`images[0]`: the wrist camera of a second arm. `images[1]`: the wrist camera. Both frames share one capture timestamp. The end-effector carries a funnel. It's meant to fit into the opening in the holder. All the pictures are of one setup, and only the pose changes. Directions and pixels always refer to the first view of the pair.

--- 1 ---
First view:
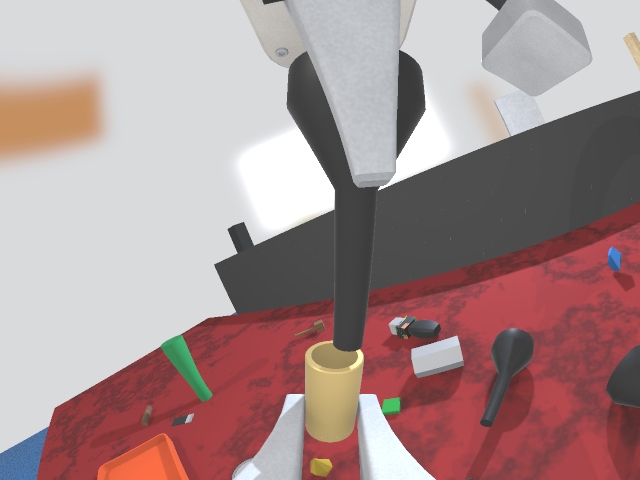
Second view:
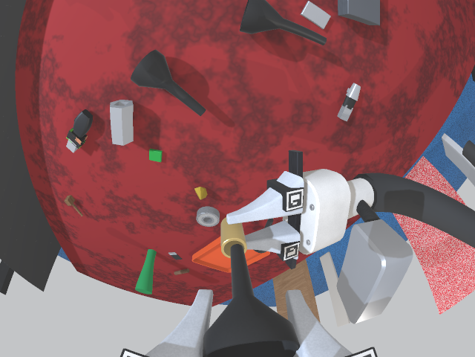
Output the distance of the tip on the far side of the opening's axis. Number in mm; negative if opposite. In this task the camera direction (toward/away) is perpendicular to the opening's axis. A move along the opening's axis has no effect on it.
-1.3
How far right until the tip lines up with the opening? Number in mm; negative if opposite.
-3.7
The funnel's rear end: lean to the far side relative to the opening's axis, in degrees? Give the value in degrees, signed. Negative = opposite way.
0
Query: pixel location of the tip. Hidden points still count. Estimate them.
[347, 343]

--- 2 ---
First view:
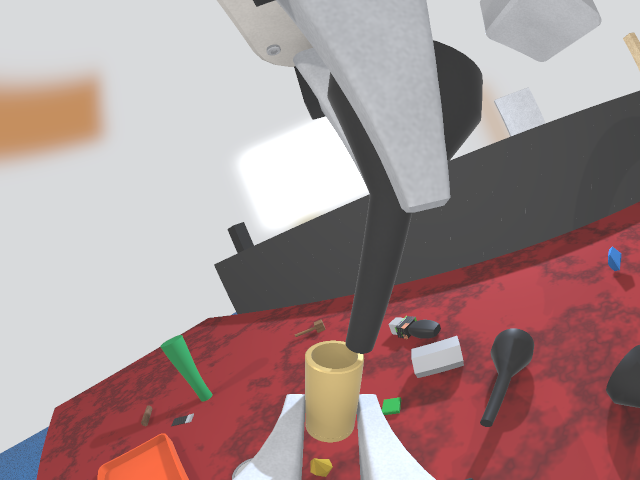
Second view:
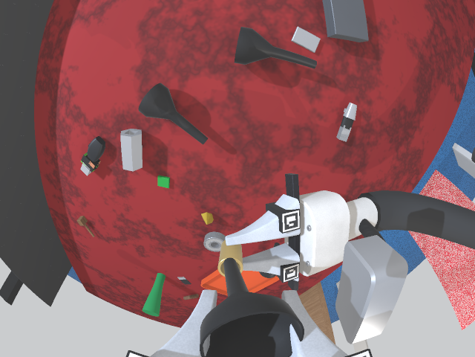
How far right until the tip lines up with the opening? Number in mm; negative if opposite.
-7.4
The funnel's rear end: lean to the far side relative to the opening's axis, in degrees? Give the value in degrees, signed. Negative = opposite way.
-8
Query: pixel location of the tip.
[359, 344]
